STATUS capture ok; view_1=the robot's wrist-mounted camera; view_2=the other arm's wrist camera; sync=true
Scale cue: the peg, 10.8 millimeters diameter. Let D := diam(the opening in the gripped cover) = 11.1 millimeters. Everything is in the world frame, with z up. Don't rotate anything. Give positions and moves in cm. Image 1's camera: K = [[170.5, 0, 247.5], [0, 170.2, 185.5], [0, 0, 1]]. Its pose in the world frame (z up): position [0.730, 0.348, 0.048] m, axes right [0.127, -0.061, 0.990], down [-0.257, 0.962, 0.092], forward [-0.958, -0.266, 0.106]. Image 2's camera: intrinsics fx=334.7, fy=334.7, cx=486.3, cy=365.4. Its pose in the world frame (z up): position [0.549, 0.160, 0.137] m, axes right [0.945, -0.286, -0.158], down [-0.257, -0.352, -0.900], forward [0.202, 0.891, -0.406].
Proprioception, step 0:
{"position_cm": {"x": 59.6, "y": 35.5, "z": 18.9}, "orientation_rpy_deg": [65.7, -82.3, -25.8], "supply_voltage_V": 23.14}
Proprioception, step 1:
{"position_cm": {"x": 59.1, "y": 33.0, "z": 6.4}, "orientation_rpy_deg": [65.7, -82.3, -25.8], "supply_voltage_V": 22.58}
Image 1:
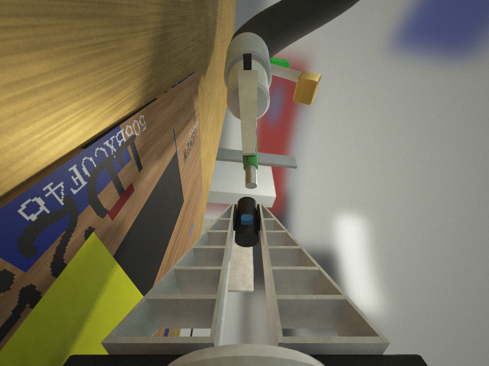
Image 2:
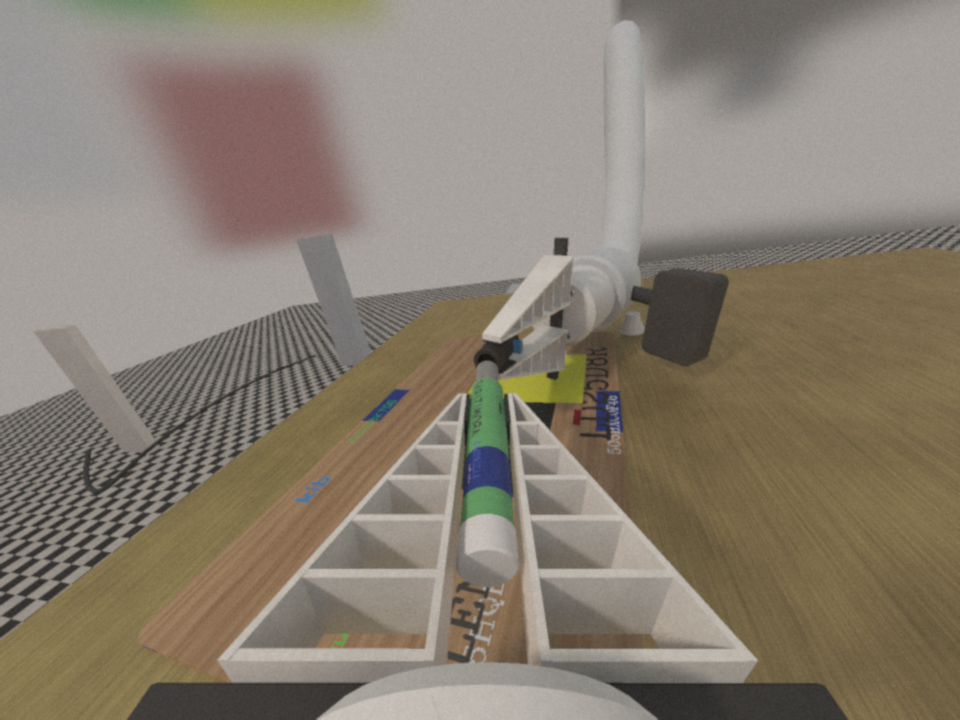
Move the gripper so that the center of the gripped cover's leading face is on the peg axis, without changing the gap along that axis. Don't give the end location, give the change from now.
{"x": 0.1, "y": 0.0, "z": 0.4}

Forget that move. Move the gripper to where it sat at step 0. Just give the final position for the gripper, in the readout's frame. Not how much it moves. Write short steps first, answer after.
Now at {"x": 59.1, "y": 33.0, "z": 6.4}
Move by {"x": 0.5, "y": 2.5, "z": 12.5}
x: 59.1 + 0.5 = 59.6
y: 33.0 + 2.5 = 35.5
z: 6.4 + 12.5 = 18.9
Answer: {"x": 59.6, "y": 35.5, "z": 18.9}

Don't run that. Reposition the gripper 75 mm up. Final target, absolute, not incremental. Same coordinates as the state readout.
{"x": 59.1, "y": 33.0, "z": 13.9}
